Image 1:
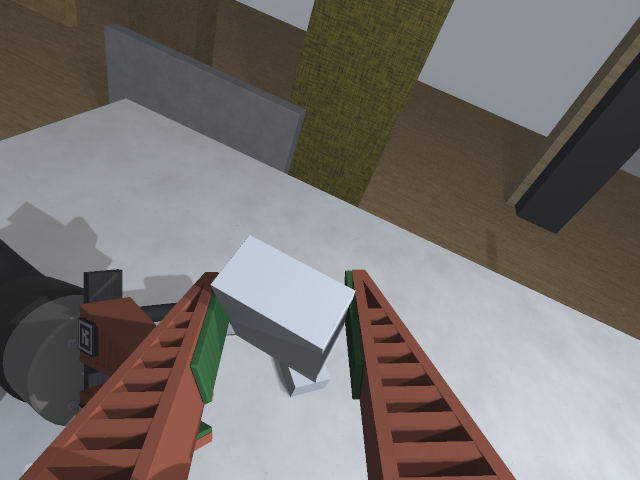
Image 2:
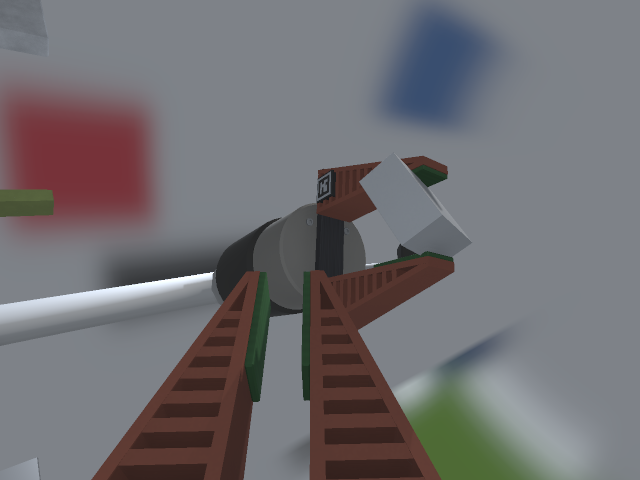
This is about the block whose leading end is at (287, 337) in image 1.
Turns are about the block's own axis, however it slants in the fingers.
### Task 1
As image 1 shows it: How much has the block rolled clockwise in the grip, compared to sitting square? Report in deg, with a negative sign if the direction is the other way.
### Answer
+30.4

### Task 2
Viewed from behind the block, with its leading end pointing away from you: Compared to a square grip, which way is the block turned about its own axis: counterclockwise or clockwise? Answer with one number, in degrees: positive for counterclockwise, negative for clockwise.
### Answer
-30.4

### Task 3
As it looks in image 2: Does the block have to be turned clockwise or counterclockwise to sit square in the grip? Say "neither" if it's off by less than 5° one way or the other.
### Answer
clockwise

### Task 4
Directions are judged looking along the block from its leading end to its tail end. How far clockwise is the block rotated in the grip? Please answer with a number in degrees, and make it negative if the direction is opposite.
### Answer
-30.4
